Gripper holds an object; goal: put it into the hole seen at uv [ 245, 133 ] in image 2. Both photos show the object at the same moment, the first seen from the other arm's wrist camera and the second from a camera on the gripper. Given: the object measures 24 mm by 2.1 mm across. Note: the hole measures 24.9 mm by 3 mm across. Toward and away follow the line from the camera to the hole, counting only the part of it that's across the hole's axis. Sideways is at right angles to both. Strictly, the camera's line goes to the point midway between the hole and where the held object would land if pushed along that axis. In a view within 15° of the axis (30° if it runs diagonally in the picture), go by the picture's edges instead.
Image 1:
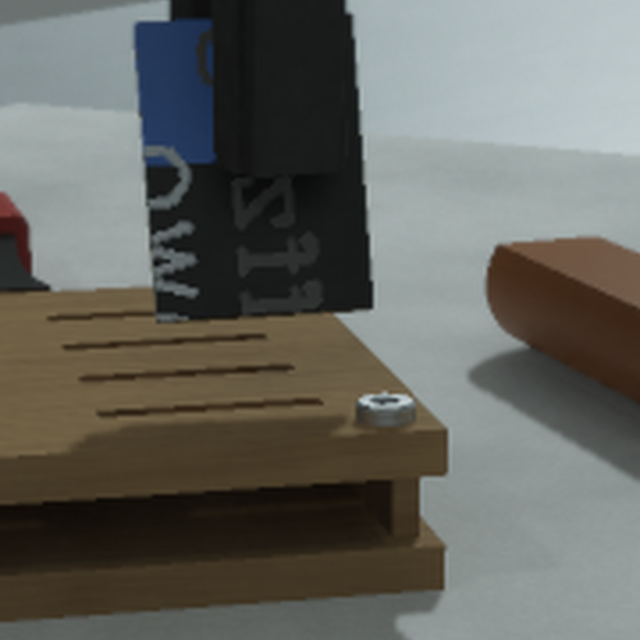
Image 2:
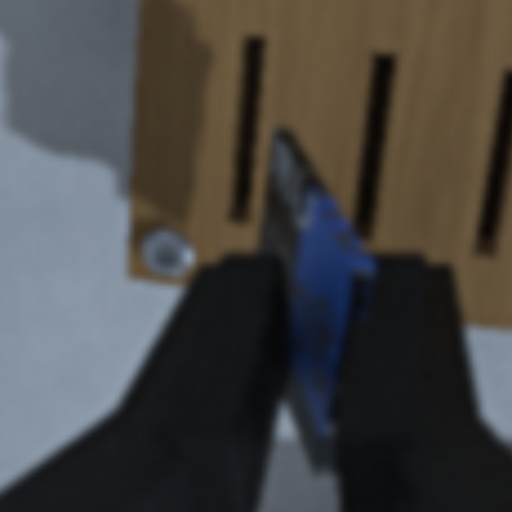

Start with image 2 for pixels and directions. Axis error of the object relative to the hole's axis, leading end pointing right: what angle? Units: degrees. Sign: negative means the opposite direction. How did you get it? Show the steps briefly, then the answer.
Leading end at [268, 221]
30 mm back along its center line: [337, 366]
If it were straight, that would be at [221, 361]
The difference has a component of 109.8 px right
At about 10.84 px/mm, that's 109.8 / 10.84 = 10.1 mm
Its tail end leans asin(10.1 / 30) = 20° that way, so its leading end points left
=> -20

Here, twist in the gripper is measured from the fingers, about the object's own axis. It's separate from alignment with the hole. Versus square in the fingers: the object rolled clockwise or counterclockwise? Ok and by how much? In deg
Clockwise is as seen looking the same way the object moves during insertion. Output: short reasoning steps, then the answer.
Across its leading end, its midline runs from [259, 221] to [276, 221]
Square in the fingers, that would run from [259, 223] to [276, 219]
So it's rolled about 12° clockwise
=> 12 deg clockwise

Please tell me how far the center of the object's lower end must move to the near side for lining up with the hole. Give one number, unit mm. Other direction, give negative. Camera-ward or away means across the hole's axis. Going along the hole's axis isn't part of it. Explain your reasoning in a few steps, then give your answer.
Image 2: leading end at [268, 221], hole at [245, 133]
Image 1: leading end at [265, 316], hole at [210, 407]
Let g be the gap along the axis, d the offset away from image 2's camera, and s the offset to the right in image 2
s ≈ 6.3 mm
In image 2 it looks 8.3 mm out along the axis: 0.4 g + 0.92 d - 0.05 s = 8.3
In image 1 it looks 9.8 mm out along the axis: 0.97 g - 0.02 d + 0.26 s = 9.8
Solving: g = 8.5 mm, d = 5.7 mm
=> 5.7

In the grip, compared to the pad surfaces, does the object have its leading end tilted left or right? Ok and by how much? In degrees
20 deg left

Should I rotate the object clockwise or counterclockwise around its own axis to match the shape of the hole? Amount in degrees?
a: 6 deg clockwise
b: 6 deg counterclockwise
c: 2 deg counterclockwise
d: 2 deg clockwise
c

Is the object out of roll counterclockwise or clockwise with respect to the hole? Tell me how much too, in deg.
2 deg clockwise

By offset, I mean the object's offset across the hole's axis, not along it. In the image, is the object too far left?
No
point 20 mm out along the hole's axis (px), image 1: [207, 222]
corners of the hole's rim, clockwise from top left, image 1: [95, 410], [318, 397], [324, 404], [99, 418]
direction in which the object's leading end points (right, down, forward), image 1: [0.08, 0.99, 0.08]
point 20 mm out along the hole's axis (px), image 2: [214, 201]
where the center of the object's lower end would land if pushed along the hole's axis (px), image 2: [278, 191]
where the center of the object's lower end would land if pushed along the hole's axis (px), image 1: [266, 393]

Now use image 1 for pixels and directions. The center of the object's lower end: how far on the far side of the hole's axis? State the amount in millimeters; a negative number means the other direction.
5.8

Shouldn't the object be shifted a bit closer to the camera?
Yes
